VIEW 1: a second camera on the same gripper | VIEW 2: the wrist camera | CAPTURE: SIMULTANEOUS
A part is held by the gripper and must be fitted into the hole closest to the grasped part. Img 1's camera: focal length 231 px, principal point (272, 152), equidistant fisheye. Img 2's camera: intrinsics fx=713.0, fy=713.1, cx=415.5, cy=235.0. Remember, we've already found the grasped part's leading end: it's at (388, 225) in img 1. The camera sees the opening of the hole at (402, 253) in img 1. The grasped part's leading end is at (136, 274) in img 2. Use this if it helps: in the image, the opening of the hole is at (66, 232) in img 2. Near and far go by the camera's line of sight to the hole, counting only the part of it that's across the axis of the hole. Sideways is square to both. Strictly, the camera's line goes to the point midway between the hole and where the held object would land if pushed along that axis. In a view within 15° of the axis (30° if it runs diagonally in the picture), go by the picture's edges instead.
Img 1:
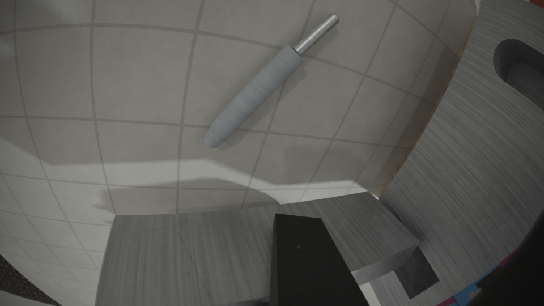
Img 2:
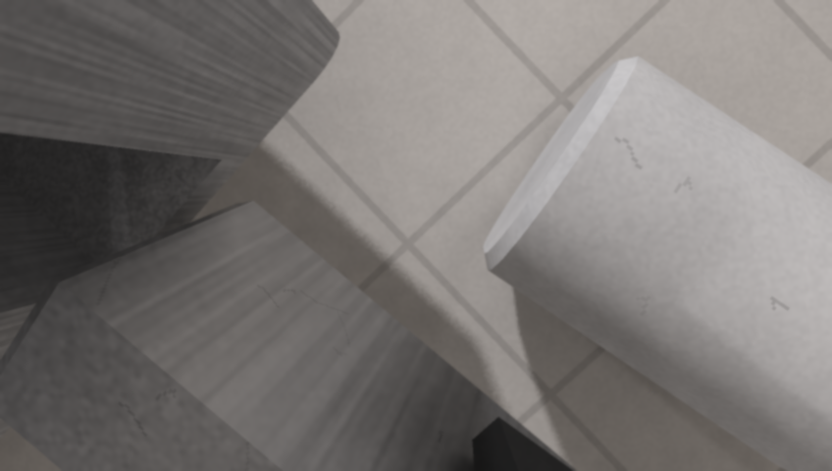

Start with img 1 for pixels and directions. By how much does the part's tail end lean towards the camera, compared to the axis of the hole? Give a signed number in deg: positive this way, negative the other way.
-3

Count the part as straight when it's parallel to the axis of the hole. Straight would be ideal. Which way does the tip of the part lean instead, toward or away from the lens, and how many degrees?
Toward the lens, 3°

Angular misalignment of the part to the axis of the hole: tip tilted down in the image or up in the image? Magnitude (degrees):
up, 1°

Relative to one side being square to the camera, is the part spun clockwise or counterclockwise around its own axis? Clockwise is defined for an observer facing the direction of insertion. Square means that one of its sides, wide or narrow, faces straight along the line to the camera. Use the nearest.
counterclockwise

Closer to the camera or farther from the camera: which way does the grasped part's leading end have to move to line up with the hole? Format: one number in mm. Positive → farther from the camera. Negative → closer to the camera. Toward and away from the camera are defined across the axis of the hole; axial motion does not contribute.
-0.5

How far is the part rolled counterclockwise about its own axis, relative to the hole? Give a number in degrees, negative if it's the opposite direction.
+12
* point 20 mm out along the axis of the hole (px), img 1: (370, 267)
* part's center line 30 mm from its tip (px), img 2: (361, 463)
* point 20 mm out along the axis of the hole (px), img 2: (241, 397)
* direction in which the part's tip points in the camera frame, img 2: [-0.77, -0.64, 0.02]
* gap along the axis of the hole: 3.0 mm
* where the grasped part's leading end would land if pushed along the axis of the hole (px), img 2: (114, 254)
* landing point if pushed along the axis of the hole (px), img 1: (392, 224)

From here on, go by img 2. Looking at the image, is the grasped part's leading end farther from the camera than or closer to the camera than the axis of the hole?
farther

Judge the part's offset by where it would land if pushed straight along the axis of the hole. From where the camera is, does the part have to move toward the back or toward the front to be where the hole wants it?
front

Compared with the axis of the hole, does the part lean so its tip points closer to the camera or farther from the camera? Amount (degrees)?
farther, 1°

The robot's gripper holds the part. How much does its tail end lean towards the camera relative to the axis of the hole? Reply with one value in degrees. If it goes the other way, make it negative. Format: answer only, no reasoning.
+1
